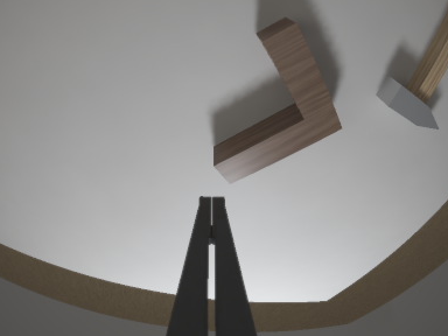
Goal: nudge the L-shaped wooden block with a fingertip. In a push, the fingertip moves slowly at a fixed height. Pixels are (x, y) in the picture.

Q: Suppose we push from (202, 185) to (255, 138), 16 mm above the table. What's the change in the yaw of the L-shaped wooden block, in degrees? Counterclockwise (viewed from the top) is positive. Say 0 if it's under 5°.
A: 0
